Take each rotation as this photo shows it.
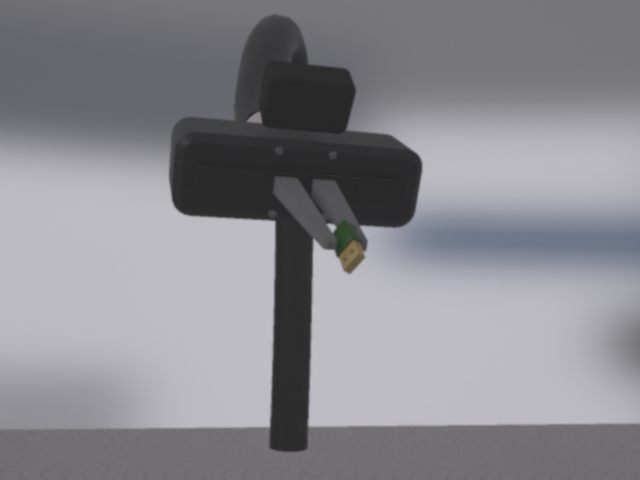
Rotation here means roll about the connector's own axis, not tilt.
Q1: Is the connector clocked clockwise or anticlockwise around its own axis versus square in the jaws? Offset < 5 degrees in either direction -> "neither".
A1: clockwise

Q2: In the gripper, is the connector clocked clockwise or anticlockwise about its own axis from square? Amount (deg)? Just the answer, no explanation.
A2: clockwise, 28 degrees
